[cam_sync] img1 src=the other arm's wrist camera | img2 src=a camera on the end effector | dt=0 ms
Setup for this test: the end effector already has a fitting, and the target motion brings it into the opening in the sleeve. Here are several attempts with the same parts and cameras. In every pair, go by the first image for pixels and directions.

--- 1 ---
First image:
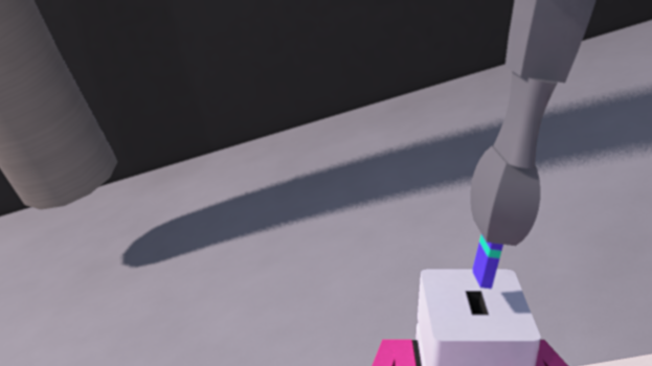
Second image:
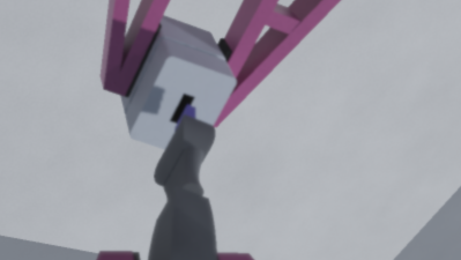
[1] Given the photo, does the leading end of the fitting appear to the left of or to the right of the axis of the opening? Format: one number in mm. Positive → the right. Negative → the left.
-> 0.3
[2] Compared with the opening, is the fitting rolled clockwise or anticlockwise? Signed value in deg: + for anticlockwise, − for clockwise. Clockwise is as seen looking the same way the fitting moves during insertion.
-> 1
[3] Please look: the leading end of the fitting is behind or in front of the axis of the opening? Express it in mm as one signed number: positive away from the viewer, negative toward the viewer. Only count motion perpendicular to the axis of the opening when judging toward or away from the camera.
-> -0.2
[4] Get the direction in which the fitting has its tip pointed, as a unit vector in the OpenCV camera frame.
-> [-0.15, 0.90, 0.42]

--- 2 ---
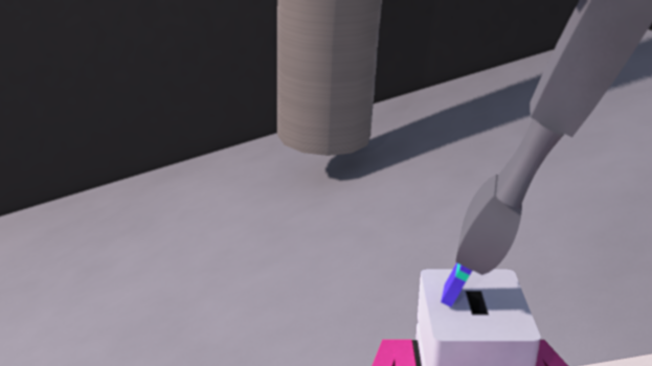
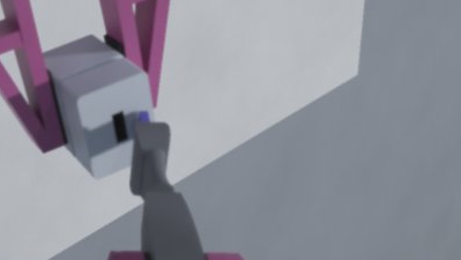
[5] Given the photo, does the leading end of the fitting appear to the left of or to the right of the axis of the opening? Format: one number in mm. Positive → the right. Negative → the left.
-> -4.2
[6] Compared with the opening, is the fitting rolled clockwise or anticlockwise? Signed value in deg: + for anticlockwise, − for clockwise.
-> -14
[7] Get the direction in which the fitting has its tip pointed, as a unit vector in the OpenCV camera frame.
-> [-0.37, 0.78, 0.50]
